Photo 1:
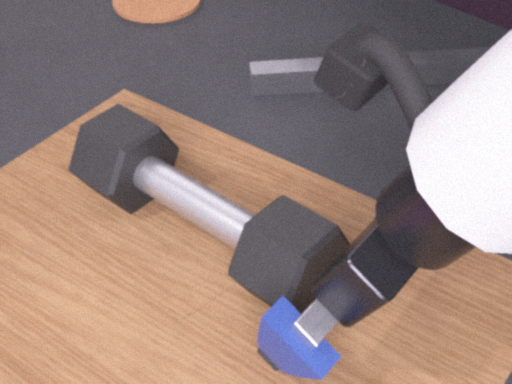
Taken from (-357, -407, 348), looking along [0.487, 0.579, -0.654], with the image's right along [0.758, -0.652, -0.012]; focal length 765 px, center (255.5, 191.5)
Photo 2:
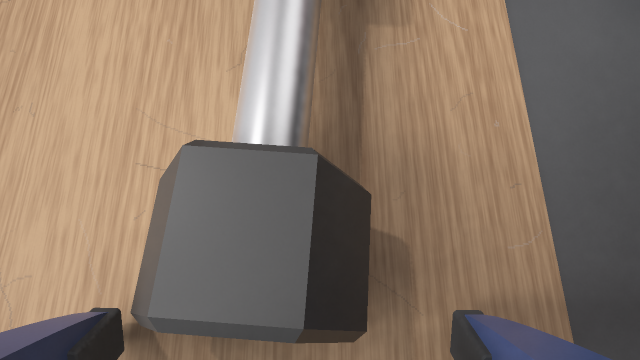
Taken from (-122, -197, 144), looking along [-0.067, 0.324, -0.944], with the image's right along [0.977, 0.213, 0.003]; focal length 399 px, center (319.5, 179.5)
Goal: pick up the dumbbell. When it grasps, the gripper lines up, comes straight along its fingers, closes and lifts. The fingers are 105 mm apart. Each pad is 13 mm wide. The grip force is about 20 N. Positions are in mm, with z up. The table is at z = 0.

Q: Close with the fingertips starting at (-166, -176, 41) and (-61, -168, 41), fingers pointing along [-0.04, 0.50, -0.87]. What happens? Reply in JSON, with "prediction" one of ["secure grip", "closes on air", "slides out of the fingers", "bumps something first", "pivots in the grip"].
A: {"prediction": "bumps something first"}
